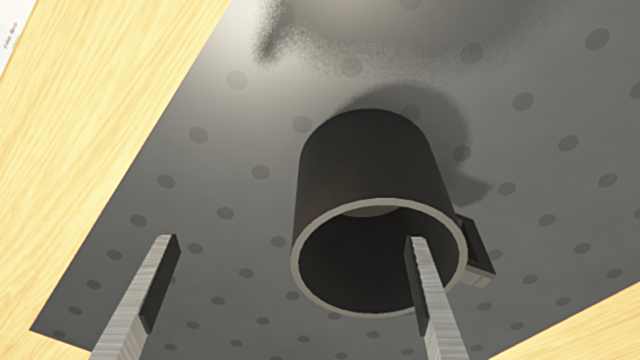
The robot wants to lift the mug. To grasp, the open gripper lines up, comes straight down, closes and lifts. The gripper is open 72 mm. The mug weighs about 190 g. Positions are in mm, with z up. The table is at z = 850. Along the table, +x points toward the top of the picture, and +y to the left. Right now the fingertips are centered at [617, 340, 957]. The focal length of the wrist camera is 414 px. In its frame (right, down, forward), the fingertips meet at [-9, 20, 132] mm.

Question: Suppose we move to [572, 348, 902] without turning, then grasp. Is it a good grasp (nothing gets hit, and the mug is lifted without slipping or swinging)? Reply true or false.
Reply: true
